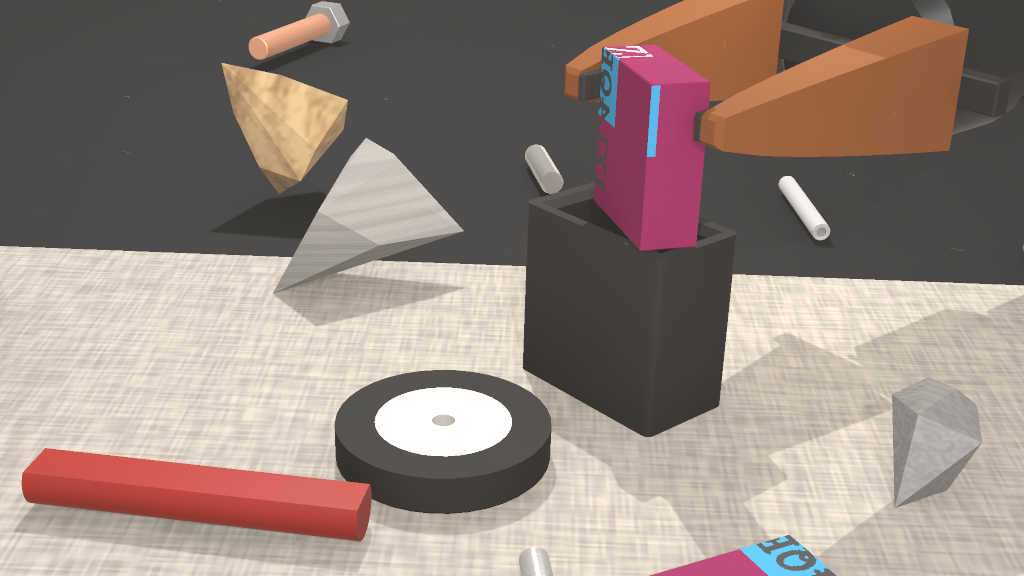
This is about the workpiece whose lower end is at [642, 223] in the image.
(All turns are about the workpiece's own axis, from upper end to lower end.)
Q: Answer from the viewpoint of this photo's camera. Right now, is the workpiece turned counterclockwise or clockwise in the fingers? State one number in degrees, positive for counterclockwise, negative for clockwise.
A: -24.2
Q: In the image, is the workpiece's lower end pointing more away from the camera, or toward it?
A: away
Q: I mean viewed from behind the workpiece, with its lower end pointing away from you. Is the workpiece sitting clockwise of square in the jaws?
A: yes
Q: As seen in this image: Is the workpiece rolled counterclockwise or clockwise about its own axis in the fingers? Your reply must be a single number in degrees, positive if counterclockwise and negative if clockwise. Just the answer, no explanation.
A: -24.2
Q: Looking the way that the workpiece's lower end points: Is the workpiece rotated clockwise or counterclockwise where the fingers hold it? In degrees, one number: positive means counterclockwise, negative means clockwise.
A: -24.2
